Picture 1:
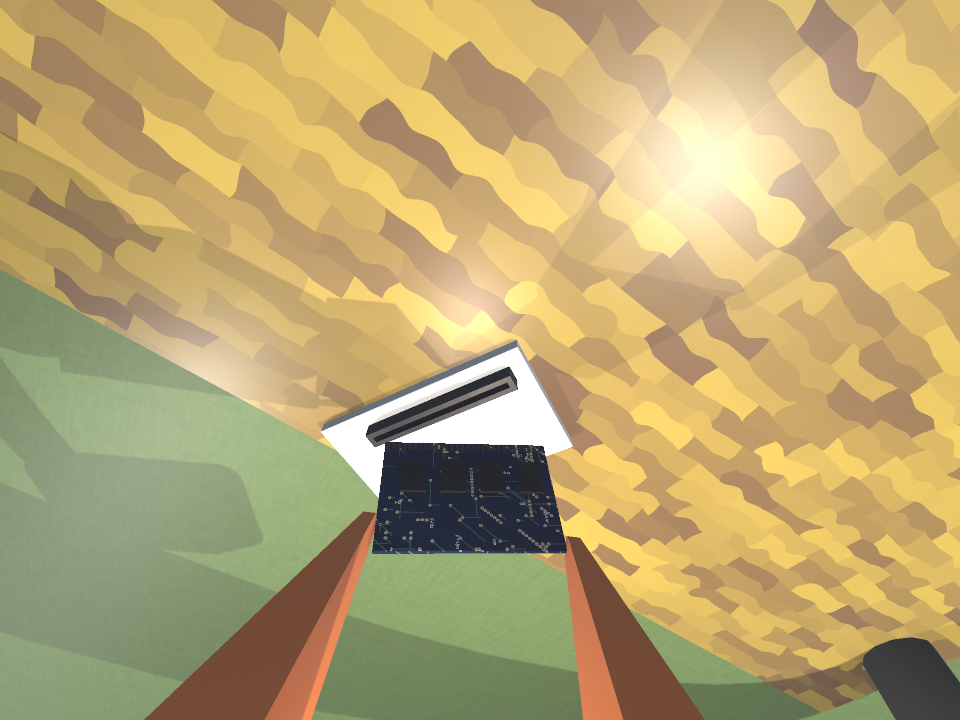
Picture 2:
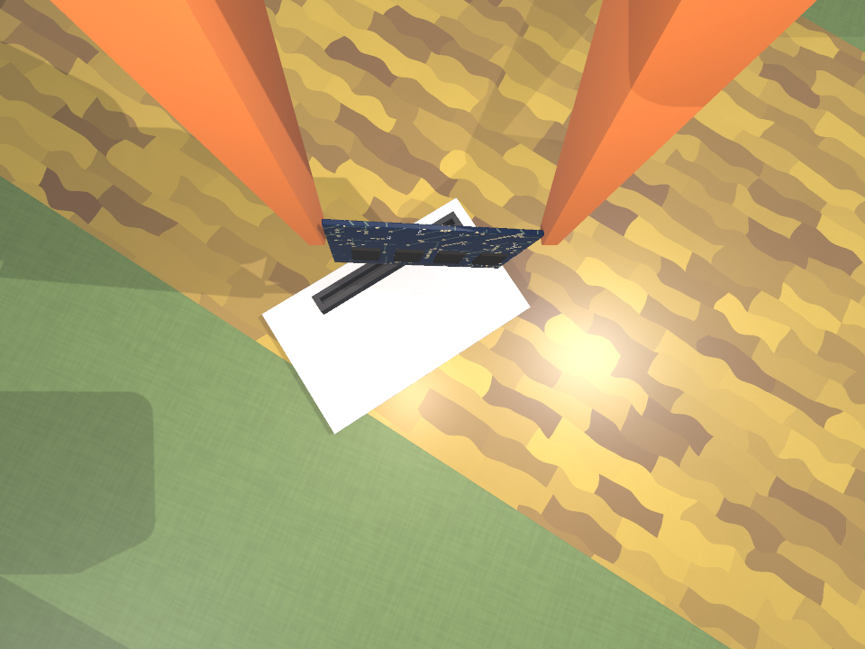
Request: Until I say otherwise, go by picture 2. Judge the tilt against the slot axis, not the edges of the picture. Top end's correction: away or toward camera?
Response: away
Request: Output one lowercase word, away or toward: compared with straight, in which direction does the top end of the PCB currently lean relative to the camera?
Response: toward
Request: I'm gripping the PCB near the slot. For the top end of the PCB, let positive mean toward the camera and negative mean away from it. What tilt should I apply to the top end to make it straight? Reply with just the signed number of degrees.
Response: -4
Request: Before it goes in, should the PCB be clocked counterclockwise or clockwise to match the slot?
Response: counterclockwise
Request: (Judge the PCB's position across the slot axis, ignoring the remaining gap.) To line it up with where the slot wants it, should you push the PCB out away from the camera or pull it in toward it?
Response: Push out
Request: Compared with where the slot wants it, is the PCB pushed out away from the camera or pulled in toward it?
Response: Pulled in
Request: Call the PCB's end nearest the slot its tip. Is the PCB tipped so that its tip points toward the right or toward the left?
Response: Its tip points toward the left.
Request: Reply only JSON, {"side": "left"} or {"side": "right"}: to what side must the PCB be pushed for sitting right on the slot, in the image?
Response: {"side": "left"}
